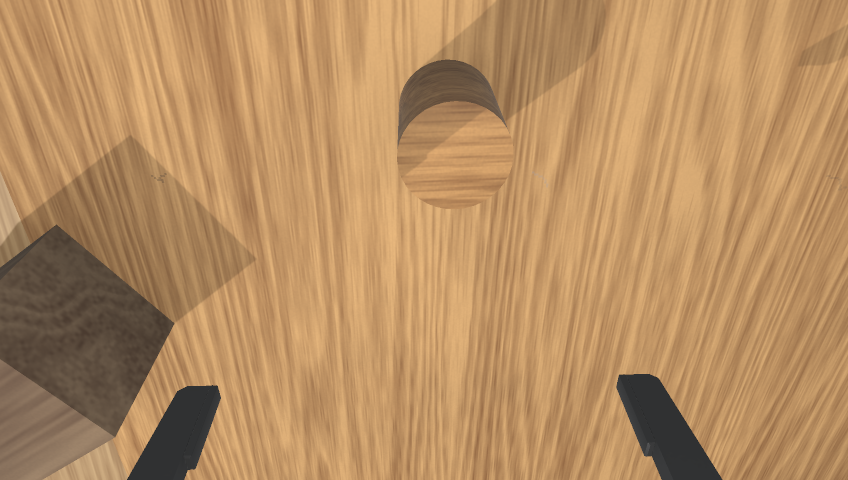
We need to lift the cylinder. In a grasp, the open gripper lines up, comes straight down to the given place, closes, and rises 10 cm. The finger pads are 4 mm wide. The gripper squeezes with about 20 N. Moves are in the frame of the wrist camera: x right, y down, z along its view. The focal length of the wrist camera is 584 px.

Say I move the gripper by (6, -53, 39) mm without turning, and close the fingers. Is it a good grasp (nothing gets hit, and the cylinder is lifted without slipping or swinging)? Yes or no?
No

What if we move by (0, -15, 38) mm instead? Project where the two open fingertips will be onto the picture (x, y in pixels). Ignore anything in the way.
(266, 305) and (573, 297)

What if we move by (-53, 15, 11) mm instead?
(14, 443) and (382, 432)

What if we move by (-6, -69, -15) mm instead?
(160, 56) and (608, 47)

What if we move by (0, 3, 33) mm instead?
(261, 372) and (578, 364)

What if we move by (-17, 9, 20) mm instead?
(180, 405) and (524, 396)

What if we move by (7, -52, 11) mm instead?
(265, 163) and (630, 155)
